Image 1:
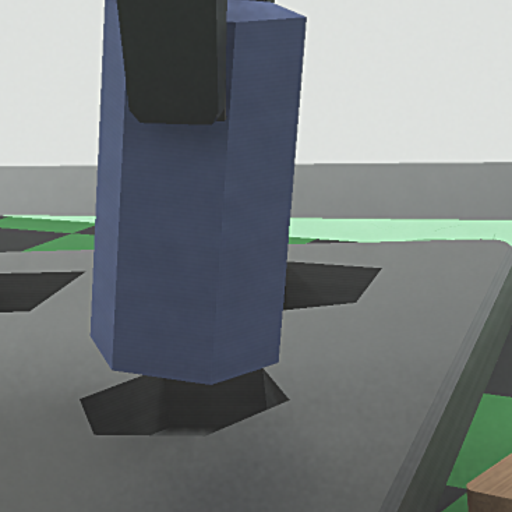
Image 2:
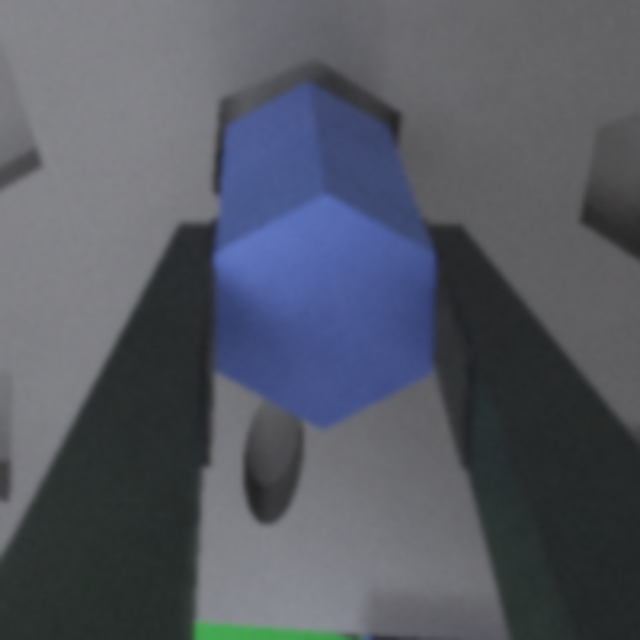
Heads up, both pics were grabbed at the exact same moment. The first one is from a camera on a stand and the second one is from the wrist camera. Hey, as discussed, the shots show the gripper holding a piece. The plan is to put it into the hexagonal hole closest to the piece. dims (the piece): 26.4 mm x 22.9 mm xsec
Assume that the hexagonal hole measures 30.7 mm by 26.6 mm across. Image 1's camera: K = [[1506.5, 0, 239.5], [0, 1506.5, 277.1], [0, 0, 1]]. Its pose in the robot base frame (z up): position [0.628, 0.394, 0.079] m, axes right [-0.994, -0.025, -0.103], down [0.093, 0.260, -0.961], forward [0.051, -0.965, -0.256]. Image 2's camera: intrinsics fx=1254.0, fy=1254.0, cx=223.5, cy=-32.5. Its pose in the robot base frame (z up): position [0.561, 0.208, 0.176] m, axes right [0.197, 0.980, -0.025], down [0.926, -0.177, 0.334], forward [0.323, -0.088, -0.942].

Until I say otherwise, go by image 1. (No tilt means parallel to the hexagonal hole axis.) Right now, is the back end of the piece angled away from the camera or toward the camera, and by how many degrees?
Toward the camera, 3 degrees

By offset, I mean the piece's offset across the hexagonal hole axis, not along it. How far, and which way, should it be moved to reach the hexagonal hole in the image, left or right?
1 mm left

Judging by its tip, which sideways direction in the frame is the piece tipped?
Left

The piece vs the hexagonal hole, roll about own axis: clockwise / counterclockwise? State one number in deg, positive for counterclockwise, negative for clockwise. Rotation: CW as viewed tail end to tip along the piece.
5

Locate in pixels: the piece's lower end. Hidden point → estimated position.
(183, 349)

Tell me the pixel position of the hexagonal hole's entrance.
(182, 399)

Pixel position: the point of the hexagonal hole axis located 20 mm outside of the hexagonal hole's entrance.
(165, 258)

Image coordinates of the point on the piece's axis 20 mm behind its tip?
(192, 206)

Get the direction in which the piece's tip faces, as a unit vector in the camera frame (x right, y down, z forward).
[-0.07, 0.95, 0.29]

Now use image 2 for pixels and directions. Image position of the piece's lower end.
(306, 171)

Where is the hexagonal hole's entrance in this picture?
(305, 153)

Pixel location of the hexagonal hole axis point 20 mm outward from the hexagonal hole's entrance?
(311, 225)

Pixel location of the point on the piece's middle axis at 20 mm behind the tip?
(313, 223)

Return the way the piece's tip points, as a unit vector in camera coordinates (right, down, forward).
[0.03, -0.16, 0.99]

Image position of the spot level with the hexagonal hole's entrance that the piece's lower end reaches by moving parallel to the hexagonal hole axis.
(304, 147)

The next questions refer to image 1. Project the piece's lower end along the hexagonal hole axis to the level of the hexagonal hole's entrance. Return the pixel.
(189, 399)

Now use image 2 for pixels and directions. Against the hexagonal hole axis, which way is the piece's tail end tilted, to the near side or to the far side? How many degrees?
10° to the near side

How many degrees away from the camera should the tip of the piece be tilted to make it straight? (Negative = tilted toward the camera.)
-10°
